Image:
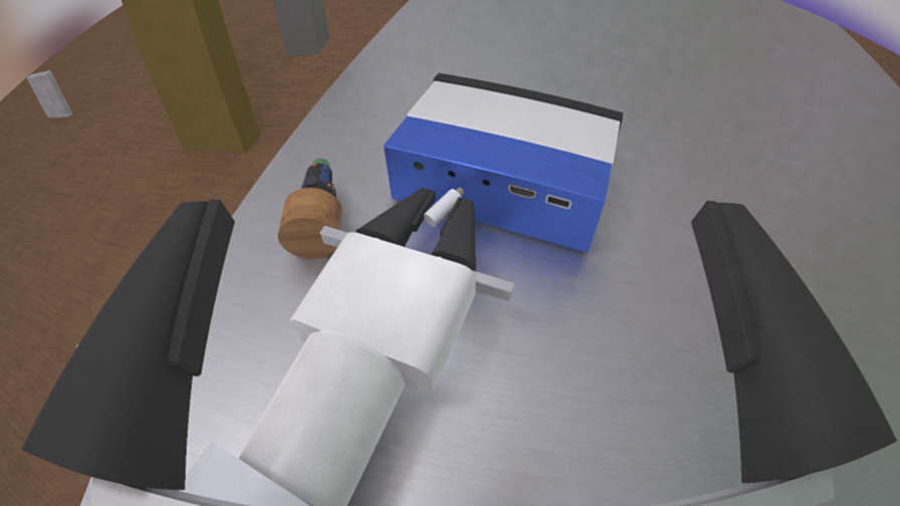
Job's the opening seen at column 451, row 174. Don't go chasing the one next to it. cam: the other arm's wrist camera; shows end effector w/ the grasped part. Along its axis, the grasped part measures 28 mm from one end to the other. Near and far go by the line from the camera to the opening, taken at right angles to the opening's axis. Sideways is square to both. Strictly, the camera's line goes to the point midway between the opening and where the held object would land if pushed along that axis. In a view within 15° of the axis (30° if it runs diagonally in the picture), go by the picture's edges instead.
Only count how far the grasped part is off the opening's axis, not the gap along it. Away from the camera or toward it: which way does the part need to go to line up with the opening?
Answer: toward
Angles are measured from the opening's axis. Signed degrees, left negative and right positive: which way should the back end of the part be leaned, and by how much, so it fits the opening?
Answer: +16°
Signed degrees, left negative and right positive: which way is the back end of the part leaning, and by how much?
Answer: -16°
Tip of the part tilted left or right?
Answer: Right
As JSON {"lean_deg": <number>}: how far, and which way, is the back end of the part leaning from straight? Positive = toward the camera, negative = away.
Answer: {"lean_deg": -13}
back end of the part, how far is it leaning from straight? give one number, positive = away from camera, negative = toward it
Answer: +13°
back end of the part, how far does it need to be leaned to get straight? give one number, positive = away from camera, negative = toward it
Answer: -13°
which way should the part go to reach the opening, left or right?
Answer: left
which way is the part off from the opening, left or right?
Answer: right
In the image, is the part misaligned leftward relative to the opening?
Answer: No
